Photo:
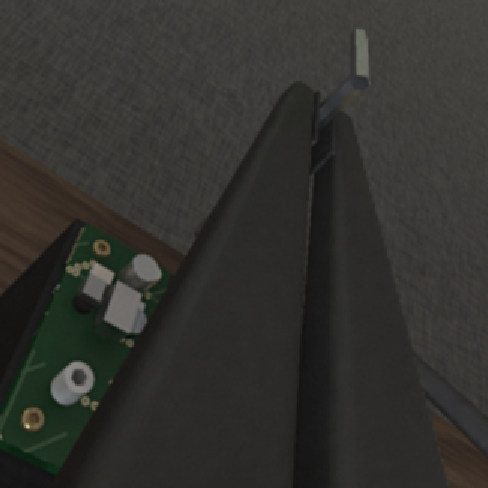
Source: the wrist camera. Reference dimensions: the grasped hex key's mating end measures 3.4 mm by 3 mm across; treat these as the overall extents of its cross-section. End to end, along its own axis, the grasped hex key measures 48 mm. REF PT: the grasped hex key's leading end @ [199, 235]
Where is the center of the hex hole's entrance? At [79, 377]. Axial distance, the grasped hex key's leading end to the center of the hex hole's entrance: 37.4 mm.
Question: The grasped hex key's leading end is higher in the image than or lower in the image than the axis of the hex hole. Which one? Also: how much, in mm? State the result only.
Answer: Higher, 5.3 mm
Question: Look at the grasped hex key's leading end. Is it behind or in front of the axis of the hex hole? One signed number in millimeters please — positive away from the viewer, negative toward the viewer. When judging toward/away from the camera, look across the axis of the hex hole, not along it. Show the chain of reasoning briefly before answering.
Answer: Tip at [199, 235], hex hole at [79, 377]
Gap along the axis ≈ 37.4 mm
Pushed straight in, it lands at [94, 329]
Its miss has a component of 42.4 px away from the viewer
Scale that way ≈ 4.22 px/mm
Offset = 42.4 / 4.22 = 10.0 mm
Answer: 10.0
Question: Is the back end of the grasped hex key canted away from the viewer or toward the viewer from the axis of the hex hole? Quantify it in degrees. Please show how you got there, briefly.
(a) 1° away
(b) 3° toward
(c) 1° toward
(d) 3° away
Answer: If it were straight, the grasped hex key would be seen about 50° from end-on
It's seen about 53° from end-on
Its back end leans 53 - 50 = 3° away from the viewer, so its tip points toward the viewer
Answer: d
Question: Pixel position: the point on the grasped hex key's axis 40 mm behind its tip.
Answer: [335, 101]
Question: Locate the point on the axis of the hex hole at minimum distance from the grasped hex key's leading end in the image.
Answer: [189, 282]
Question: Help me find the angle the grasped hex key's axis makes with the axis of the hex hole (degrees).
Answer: 4°
